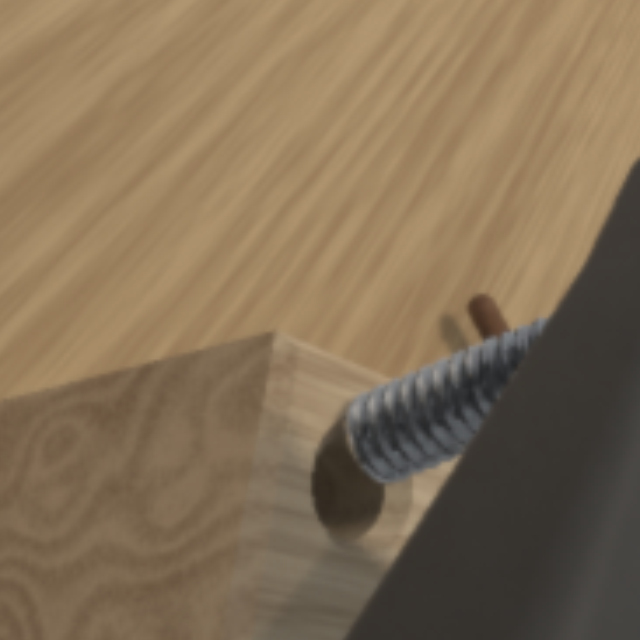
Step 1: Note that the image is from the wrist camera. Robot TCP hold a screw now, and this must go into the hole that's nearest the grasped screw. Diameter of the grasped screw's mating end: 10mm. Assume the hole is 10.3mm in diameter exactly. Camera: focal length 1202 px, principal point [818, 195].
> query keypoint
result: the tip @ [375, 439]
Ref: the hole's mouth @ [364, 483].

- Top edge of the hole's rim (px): [357, 433]
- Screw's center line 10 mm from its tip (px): [456, 405]
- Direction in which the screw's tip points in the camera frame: [-0.90, 0.39, 0.21]
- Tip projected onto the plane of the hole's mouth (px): [367, 441]
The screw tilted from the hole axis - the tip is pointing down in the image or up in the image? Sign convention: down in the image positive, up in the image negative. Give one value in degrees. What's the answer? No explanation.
10
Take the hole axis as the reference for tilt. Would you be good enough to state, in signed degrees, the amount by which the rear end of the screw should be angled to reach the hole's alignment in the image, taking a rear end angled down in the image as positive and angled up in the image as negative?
+10°
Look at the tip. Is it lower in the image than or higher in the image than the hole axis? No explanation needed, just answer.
Higher
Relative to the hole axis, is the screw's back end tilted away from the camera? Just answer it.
Yes
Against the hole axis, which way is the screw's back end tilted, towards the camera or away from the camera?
Away
